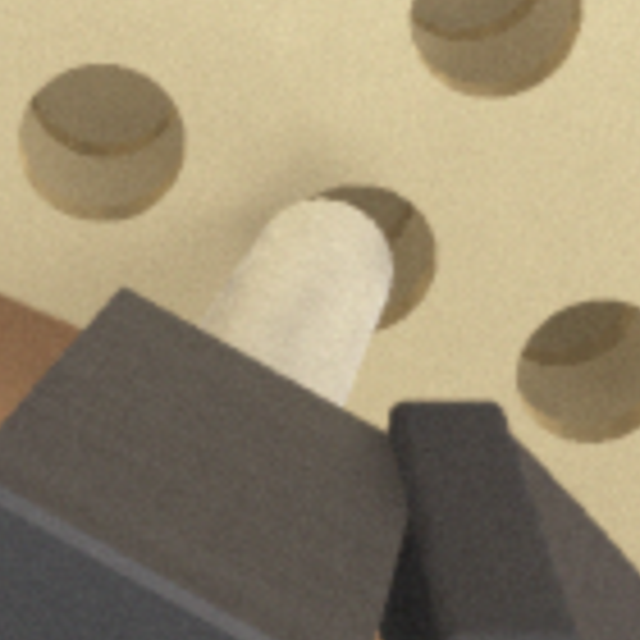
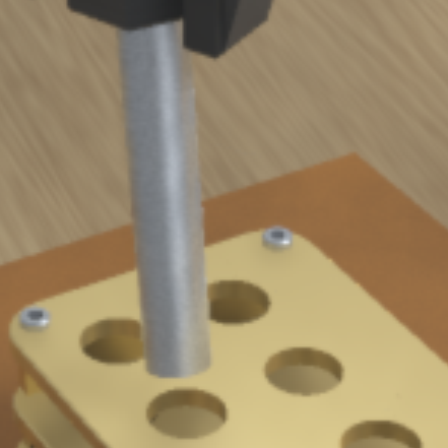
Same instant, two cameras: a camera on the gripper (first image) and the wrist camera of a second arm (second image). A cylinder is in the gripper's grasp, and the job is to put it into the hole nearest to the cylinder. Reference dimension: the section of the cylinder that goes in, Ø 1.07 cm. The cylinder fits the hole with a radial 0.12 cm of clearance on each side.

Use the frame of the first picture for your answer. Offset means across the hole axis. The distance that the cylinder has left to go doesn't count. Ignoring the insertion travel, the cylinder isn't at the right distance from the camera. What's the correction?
Move it farther from the camera.
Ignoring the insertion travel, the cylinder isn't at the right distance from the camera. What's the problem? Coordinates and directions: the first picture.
It's too close to the camera.
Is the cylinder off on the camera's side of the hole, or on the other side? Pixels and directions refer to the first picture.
the camera's side
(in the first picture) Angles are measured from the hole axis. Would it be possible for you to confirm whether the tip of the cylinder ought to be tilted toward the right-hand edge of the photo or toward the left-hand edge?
It ought to be tilted toward the left-hand edge.
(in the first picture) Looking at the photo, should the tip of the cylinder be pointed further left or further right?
It should be pointed further left.
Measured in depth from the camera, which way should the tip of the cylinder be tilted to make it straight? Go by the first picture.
Toward the camera
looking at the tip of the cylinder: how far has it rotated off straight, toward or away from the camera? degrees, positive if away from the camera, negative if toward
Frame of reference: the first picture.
+11°
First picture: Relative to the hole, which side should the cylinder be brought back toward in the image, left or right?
Right
